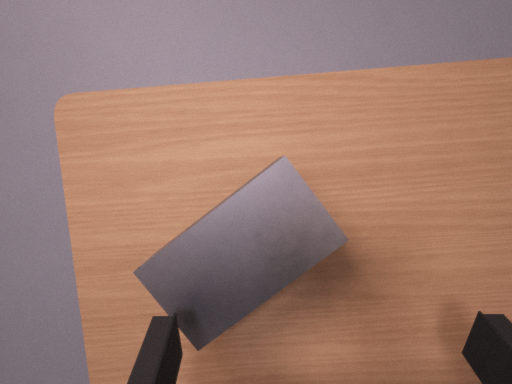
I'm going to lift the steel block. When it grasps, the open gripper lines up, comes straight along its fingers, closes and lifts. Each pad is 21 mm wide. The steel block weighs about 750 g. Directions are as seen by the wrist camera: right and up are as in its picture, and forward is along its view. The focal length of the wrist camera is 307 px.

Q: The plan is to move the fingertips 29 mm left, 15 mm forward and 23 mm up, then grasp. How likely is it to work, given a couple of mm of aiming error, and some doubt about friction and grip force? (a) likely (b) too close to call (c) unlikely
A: b

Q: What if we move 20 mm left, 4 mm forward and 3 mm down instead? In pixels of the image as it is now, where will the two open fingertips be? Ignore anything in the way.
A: [128, 336] and [407, 334]
